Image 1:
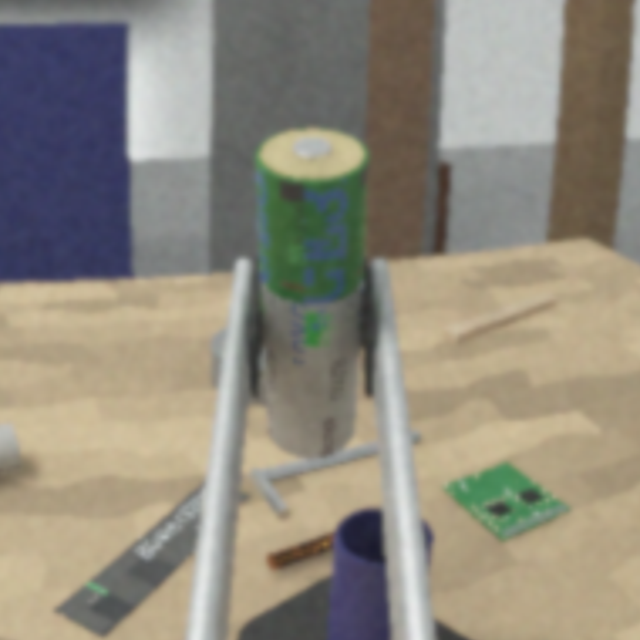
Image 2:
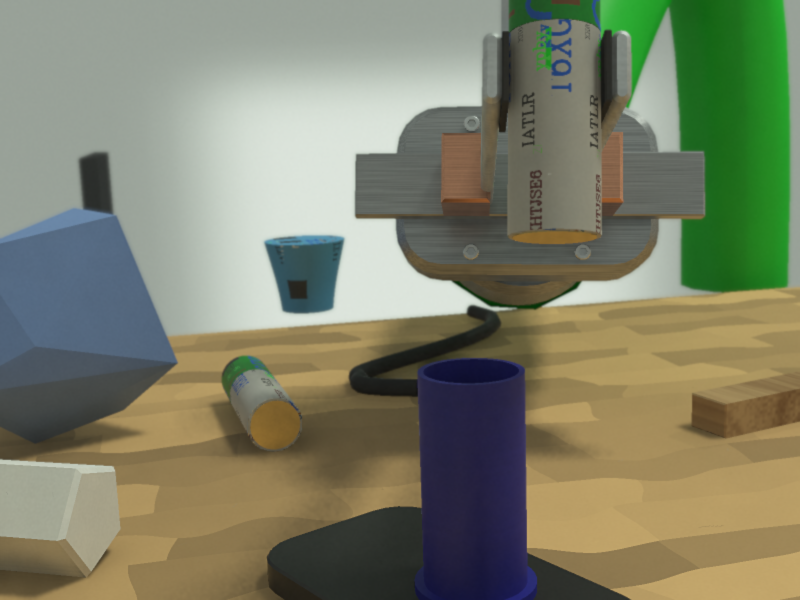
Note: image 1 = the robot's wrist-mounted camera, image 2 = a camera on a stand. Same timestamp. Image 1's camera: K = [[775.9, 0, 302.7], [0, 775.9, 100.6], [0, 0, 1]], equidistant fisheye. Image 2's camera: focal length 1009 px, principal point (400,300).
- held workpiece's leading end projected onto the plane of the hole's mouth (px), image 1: (307,526)
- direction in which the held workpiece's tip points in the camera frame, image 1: [0.00, 0.91, 0.41]
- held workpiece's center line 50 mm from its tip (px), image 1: (312,230)
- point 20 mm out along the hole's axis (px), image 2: (468,274)
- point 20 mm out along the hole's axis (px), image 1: (391,465)
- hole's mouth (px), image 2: (471,370)
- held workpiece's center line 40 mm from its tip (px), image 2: (554,39)
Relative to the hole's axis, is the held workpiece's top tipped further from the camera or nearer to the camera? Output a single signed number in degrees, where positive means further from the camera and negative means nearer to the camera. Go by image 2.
+16
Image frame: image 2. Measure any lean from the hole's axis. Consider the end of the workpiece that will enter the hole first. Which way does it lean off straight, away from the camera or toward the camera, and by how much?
Toward the camera, 16°
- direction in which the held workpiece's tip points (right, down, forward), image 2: [-0.01, 1.00, -0.09]
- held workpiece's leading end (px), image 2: (554,238)
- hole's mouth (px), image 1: (384,535)
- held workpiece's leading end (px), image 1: (311,427)
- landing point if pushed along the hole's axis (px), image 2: (555,373)
